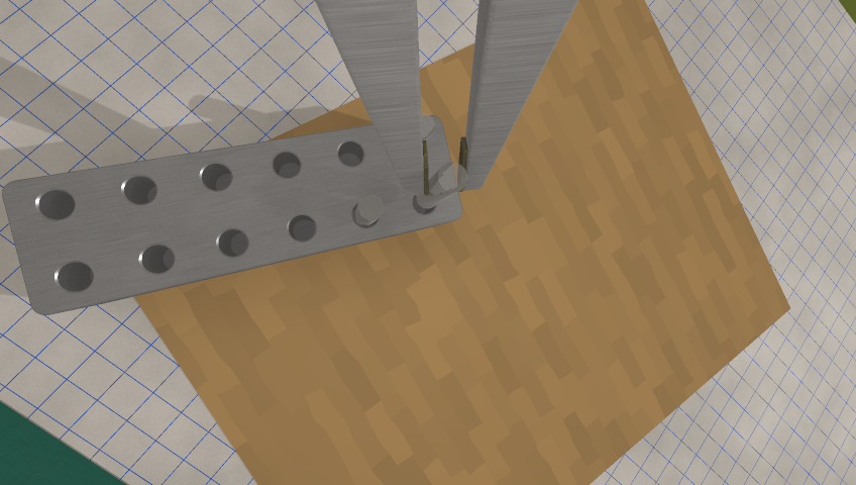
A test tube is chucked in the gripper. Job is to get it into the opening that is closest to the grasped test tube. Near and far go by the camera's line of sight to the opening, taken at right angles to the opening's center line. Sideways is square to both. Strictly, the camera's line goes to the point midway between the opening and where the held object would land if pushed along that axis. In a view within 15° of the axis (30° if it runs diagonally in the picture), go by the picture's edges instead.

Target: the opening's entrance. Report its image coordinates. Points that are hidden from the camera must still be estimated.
x=424, y=201
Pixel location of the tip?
x=426, y=197
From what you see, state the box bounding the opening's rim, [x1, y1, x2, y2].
[412, 189, 436, 213]
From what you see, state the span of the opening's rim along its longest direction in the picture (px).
24 px
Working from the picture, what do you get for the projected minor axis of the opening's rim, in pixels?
23 px
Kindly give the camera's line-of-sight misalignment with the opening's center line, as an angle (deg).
15.9°
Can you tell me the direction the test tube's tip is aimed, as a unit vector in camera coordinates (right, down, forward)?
[-0.20, 0.03, 0.98]
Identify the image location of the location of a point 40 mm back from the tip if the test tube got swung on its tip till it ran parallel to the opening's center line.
x=453, y=180
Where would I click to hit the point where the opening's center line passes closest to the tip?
x=429, y=198
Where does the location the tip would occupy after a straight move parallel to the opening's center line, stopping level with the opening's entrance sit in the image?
x=421, y=200
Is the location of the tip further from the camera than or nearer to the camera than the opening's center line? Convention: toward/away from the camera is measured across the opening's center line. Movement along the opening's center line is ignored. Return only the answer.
Nearer
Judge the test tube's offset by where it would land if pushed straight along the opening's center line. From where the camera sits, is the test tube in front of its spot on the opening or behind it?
in front
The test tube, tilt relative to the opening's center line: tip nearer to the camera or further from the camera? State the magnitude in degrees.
Further, 2.6°
